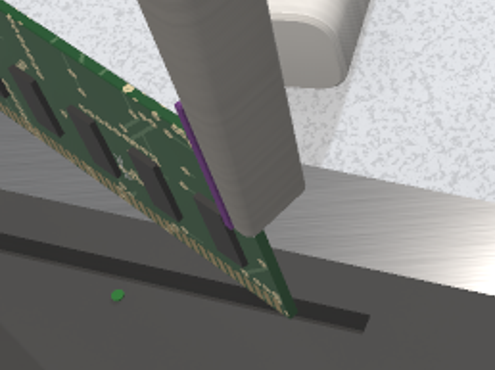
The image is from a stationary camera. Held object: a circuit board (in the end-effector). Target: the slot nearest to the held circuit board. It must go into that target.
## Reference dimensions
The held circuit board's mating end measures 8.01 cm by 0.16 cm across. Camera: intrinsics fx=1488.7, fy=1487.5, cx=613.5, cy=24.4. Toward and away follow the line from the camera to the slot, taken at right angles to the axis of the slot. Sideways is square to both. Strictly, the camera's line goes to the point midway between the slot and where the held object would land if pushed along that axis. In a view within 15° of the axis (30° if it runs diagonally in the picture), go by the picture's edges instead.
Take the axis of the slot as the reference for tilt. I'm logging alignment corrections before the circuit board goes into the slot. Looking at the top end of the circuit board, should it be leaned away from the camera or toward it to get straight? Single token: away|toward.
toward

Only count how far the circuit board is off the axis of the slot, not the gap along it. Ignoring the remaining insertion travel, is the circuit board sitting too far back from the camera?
Yes.

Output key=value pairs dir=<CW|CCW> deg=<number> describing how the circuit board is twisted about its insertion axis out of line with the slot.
dir=CW deg=22

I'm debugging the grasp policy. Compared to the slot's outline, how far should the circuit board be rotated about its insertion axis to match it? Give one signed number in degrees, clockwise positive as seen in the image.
-22°

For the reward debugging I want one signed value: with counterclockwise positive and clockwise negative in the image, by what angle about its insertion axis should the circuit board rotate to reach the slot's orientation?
22°

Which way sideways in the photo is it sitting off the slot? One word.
right

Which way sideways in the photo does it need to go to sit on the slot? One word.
left
